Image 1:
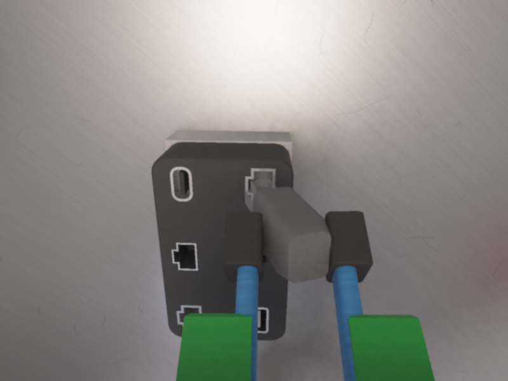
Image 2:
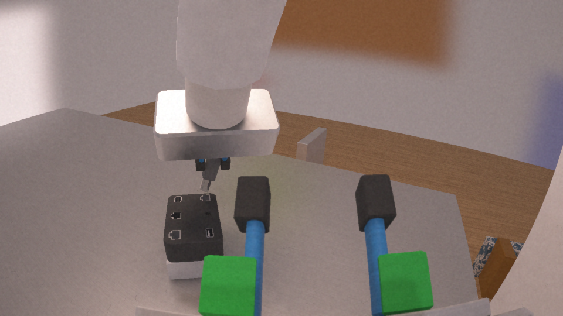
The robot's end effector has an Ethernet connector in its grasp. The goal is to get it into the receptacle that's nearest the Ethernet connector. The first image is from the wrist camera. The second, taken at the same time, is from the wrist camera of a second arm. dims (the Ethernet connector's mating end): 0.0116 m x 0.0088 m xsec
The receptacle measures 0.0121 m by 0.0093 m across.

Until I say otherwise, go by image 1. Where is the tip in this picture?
(259, 194)
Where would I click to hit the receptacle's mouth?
(262, 186)
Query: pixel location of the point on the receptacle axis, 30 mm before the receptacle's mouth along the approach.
(261, 221)
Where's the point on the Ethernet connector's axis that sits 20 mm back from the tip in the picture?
(278, 218)
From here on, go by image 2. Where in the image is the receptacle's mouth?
(205, 197)
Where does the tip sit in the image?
(204, 189)
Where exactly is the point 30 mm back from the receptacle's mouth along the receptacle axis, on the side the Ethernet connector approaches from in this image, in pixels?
(204, 173)
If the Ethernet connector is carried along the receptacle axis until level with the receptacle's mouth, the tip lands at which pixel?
(205, 197)
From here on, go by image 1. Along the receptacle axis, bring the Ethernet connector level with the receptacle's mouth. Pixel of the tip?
(260, 184)
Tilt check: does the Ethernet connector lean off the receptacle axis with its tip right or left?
left
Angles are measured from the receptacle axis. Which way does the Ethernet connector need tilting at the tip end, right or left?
Right
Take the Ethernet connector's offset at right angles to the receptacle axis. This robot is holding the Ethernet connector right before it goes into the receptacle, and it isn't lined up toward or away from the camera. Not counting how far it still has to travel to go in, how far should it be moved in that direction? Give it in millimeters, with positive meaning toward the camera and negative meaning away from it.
-0.8 mm
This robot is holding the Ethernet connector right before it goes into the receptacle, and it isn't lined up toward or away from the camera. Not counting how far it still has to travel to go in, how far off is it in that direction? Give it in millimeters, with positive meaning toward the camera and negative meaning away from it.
+0.8 mm
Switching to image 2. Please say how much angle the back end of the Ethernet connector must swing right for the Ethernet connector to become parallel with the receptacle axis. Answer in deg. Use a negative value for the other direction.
-18
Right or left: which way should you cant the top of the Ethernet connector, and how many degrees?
Left, 18 degrees
